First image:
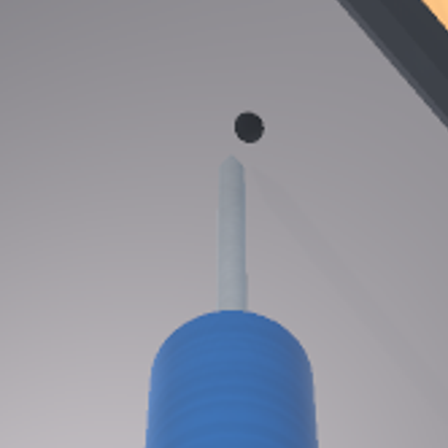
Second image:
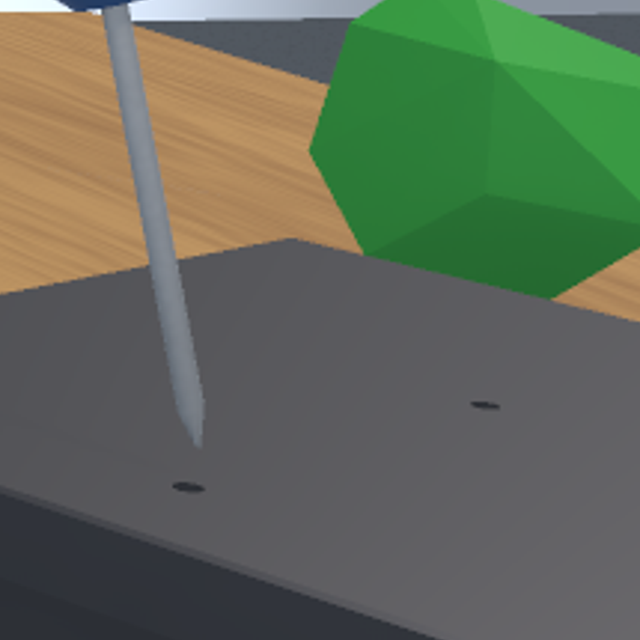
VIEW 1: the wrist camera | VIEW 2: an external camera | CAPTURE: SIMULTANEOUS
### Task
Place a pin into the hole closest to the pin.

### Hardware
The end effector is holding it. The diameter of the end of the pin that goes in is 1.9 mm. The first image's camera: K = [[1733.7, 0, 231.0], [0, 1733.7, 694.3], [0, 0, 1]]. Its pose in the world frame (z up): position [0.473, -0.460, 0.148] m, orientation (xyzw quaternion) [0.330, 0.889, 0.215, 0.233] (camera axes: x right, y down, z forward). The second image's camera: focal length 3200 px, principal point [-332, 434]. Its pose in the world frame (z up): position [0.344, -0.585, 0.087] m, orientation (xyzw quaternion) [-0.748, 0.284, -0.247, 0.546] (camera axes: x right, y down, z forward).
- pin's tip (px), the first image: [231, 156]
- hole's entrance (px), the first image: [249, 127]
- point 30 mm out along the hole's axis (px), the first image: [118, 263]
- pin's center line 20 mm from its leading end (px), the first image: [231, 278]
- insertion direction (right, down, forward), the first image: [0.27, -0.54, 0.80]
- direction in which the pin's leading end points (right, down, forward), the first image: [0.00, -0.63, 0.77]
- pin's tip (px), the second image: [198, 448]
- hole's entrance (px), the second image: [188, 487]
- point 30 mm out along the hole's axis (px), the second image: [235, 65]
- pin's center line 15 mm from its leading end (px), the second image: [159, 241]
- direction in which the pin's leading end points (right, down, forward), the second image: [0.21, 0.96, 0.17]
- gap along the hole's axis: 2.5 mm
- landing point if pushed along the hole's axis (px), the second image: [194, 481]
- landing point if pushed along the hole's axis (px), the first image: [240, 146]
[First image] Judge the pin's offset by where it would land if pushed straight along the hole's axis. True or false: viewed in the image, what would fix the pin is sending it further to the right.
True
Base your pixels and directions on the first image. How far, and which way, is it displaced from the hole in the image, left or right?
0.6 mm left
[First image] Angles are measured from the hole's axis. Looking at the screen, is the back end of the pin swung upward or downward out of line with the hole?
downward
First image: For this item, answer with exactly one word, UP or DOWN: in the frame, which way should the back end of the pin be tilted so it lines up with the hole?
UP
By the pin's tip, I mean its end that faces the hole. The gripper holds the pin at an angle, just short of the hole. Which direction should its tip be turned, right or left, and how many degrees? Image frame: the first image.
Right, 16 degrees
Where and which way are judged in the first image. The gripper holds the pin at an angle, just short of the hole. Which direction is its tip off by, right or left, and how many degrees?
Left, 16 degrees
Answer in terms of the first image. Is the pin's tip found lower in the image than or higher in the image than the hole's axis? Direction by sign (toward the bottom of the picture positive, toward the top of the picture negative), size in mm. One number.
1.5
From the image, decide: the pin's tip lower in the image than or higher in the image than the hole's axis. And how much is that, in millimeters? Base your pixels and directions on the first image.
1.5 mm lower
